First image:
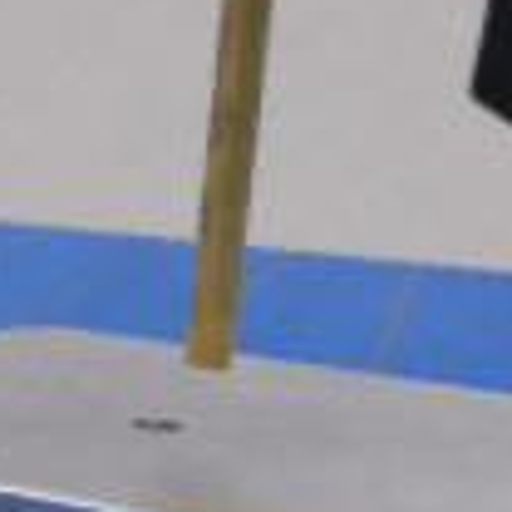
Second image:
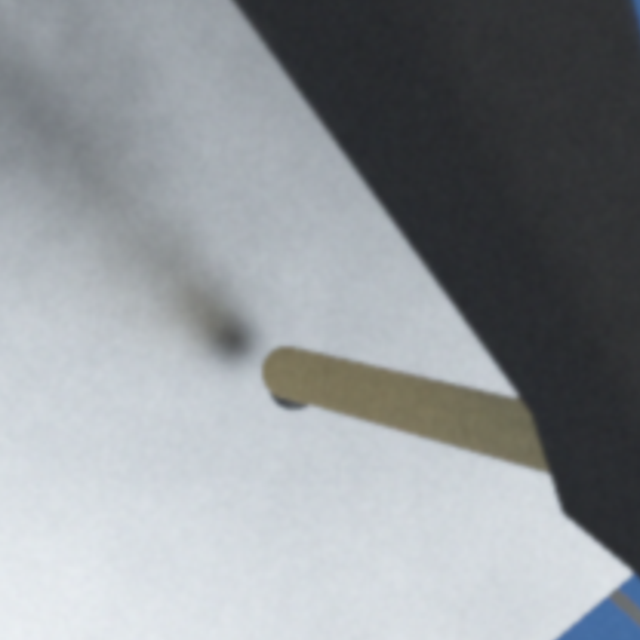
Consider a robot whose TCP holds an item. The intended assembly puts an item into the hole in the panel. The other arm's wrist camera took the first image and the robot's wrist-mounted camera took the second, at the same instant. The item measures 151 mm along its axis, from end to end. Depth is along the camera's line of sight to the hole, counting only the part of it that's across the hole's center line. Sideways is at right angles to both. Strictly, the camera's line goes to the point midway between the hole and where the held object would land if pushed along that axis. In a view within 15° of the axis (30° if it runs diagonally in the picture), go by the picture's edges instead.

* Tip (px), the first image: (207, 364)
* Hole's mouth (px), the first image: (157, 425)
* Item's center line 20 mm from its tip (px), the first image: (224, 207)
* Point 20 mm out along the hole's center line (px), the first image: (170, 269)
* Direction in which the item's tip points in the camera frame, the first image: [-0.10, 0.96, 0.28]
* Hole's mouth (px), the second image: (294, 383)
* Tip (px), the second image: (286, 371)
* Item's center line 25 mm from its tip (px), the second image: (383, 396)
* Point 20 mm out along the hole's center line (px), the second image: (364, 417)
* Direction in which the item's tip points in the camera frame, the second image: [-0.56, -0.17, 0.81]
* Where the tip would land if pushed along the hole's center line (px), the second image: (258, 358)
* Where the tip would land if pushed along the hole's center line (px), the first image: (201, 429)
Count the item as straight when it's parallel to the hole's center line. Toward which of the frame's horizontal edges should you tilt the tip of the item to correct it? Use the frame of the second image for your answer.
Toward the top edge
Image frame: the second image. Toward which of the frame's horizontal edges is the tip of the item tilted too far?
Toward the bottom edge
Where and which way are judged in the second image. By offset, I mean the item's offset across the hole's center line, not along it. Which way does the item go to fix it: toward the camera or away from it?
Away from the camera, 5.5 mm.
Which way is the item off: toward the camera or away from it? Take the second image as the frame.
Toward the camera, 5.5 mm.
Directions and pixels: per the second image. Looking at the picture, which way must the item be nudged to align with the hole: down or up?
Down
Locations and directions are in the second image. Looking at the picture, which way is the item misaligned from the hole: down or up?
Up
